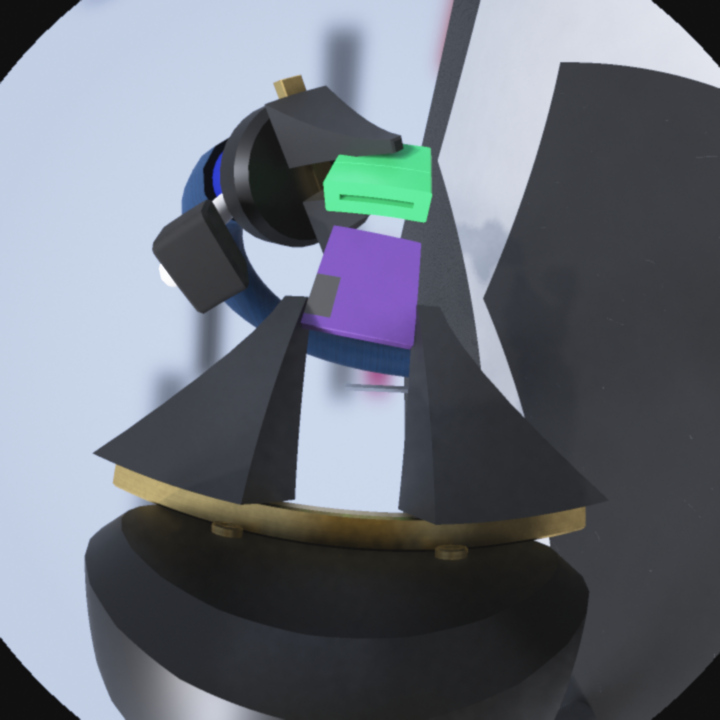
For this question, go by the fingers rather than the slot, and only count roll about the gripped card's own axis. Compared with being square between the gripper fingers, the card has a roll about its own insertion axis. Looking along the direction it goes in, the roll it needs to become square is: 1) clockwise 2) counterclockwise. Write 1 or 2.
2

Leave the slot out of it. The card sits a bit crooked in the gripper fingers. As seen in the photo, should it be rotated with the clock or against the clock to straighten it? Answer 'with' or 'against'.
against

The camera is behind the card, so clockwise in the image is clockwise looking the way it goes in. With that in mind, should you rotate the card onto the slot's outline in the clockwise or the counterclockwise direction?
Rotate it in the counterclockwise direction.

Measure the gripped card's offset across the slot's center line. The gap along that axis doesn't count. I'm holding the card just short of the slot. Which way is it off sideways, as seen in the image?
Right.

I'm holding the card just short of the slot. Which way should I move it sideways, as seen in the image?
Left.

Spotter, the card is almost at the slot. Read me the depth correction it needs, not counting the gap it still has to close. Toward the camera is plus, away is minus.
-2.3 mm

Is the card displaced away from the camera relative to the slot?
No

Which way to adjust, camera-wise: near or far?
Far.
